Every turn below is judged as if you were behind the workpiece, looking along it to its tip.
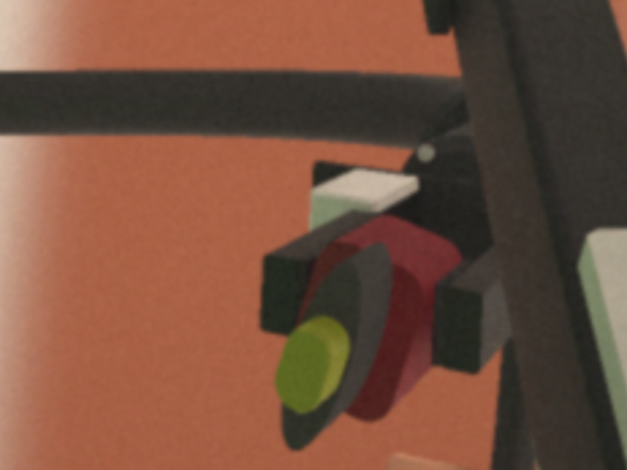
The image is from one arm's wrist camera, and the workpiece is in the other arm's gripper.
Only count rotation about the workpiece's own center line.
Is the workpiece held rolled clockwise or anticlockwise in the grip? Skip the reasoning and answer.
Anticlockwise
